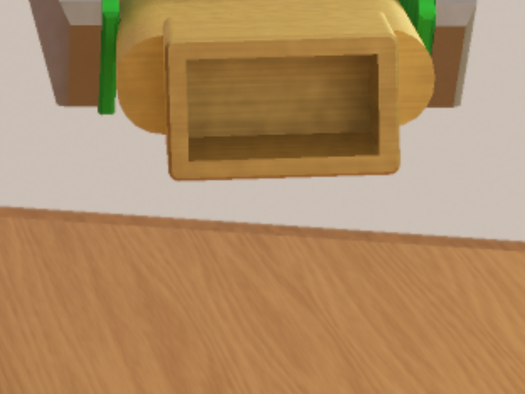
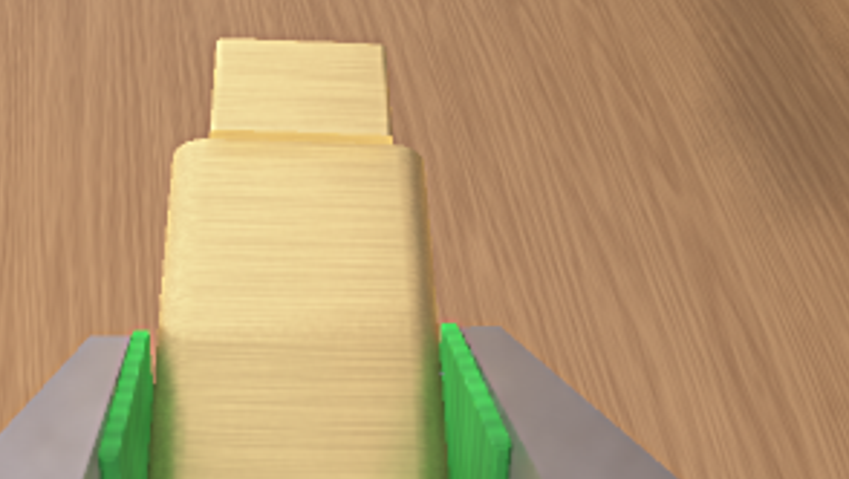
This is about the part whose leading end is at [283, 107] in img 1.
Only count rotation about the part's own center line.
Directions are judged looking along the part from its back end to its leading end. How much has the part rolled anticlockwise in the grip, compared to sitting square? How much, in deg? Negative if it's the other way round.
-2
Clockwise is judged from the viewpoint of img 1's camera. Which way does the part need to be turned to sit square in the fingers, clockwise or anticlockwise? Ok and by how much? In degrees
2° clockwise
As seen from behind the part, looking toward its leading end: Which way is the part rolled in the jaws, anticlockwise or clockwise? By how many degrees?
2° clockwise
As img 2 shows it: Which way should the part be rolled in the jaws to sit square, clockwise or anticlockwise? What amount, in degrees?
2° anticlockwise
